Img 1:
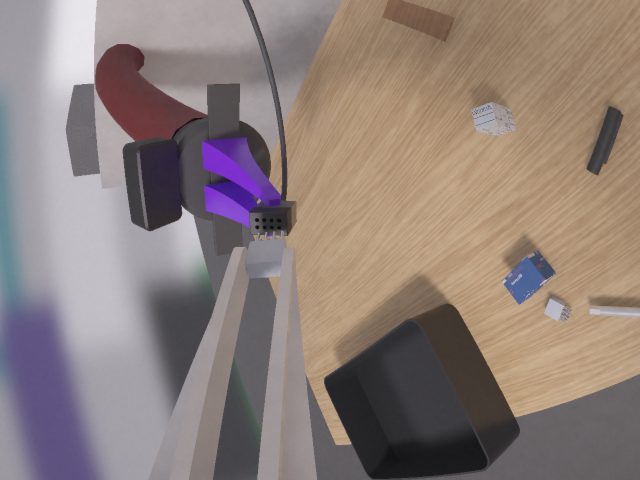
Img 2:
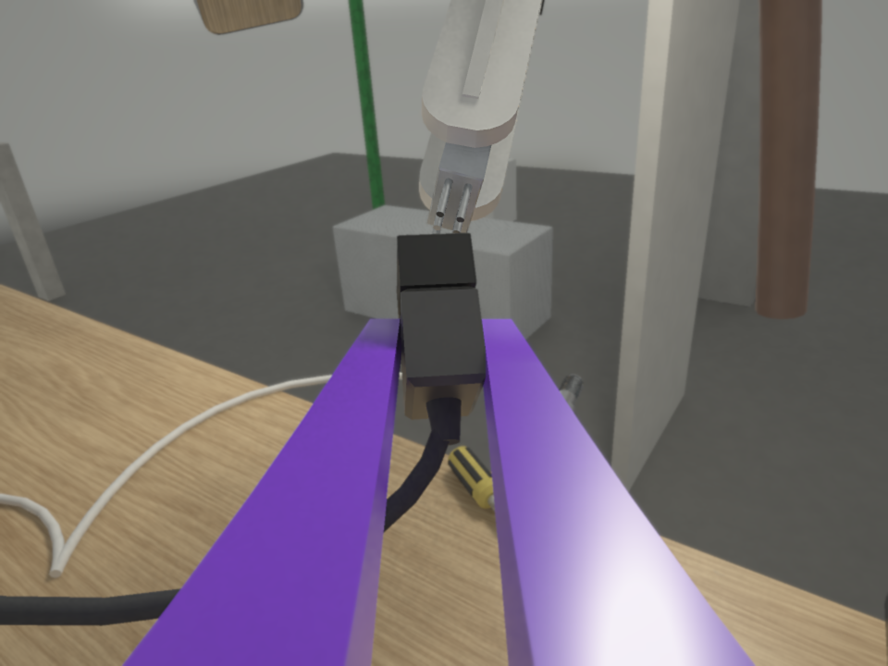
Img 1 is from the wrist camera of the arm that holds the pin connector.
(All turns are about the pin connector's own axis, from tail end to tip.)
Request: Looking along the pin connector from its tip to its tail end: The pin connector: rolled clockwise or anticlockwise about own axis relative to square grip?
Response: clockwise
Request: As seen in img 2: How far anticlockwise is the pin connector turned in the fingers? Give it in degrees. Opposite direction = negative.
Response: -6
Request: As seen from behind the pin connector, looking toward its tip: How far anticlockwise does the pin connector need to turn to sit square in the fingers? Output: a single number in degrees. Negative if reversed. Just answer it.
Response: -6
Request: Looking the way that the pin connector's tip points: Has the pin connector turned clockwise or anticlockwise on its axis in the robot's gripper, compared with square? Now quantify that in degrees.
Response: 6° anticlockwise
